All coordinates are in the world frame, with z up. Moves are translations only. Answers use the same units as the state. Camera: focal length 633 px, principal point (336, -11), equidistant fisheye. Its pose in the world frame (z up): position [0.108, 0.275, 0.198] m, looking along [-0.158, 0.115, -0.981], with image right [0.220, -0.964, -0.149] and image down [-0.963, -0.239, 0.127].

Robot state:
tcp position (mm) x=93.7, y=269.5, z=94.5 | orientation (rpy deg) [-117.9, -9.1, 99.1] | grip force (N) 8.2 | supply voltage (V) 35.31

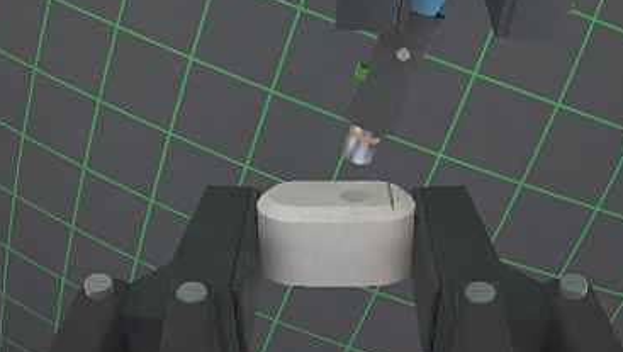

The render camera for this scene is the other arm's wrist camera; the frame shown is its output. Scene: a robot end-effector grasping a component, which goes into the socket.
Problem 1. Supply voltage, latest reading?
35.31 V
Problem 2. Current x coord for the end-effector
93.7 mm
